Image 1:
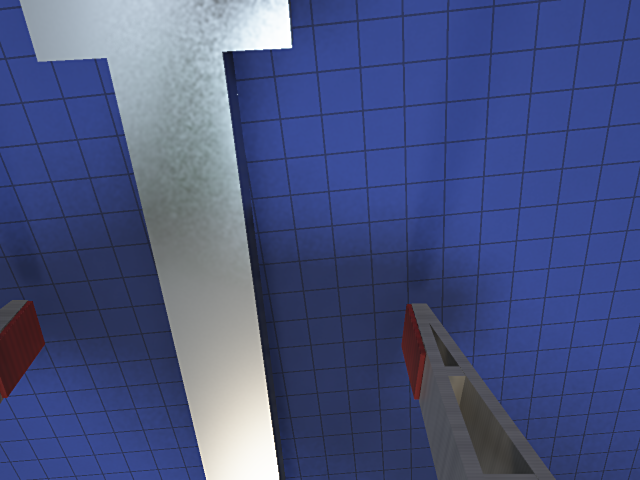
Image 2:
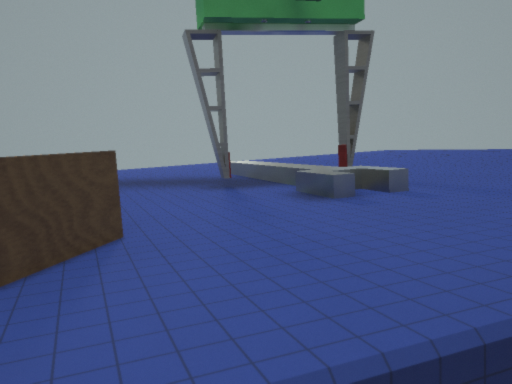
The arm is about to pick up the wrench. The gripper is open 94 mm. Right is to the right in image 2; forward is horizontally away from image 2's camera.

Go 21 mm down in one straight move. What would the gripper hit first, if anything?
The table
